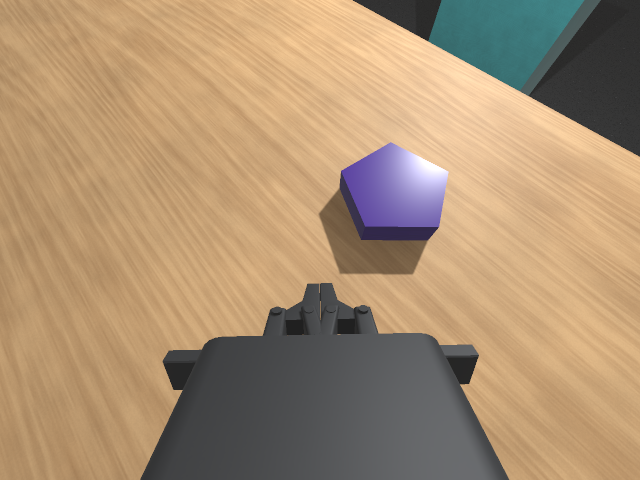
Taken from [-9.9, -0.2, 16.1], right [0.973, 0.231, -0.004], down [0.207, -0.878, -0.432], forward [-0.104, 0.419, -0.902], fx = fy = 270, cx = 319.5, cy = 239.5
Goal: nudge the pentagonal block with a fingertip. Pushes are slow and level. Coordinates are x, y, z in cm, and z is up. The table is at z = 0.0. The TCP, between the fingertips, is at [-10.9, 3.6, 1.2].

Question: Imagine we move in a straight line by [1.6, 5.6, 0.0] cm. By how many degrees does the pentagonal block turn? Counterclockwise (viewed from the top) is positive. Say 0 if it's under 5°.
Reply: 0

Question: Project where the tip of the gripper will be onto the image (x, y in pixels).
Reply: [364, 212]

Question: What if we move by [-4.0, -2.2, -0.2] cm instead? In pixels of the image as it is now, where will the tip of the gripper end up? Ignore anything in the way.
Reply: [239, 313]

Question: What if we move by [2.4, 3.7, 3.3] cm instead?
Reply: [382, 213]
